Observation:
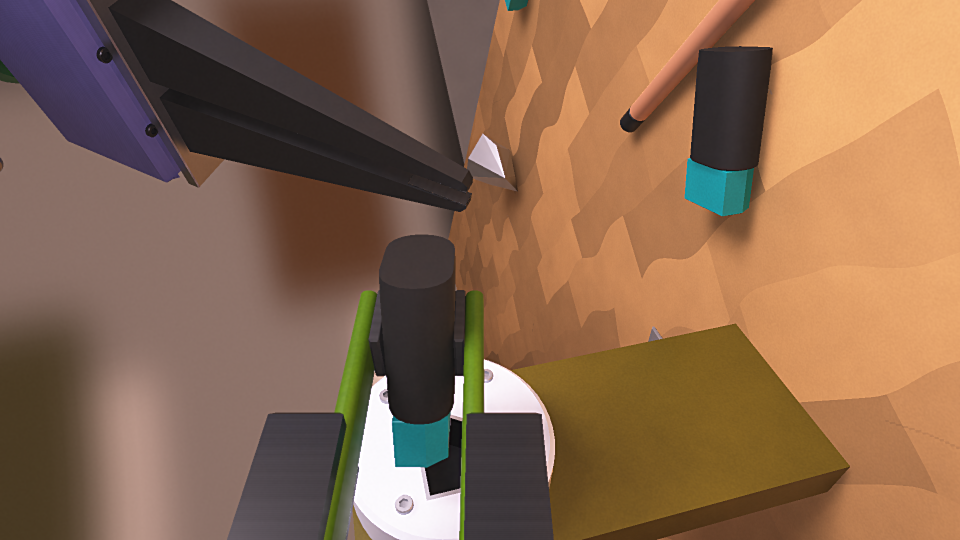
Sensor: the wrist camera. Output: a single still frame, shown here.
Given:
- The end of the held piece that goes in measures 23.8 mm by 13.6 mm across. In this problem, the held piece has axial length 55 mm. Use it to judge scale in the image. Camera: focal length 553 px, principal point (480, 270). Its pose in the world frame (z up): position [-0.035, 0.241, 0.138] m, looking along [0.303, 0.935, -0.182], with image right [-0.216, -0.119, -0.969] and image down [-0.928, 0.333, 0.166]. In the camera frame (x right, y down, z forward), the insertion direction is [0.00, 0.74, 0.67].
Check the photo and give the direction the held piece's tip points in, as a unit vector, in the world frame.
[-0.66, 0.75, 0.08]
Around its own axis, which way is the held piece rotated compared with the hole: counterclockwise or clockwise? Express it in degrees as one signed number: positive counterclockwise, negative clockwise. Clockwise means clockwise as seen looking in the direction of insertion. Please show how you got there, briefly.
Across its tip, its midline runs from (400, 433) to (449, 434)
Matched to the hole, that would run from (400, 438) to (449, 429)
So it's rolled about 14° clockwise
Final answer: -14
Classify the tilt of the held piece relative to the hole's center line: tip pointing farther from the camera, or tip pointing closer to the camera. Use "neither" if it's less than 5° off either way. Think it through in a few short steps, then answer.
If it were straight, the held piece would be seen about 32° from end-on
It's seen about 44° from end-on
Its back end leans 44 - 32 = 12° farther from the camera, so its tip points closer to the camera
Final answer: closer
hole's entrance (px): (446, 451)
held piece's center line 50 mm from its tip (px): (419, 277)
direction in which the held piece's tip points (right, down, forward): [-0.02, 0.87, 0.49]
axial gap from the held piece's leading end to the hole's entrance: 11.6 mm
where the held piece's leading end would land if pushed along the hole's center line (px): (427, 455)
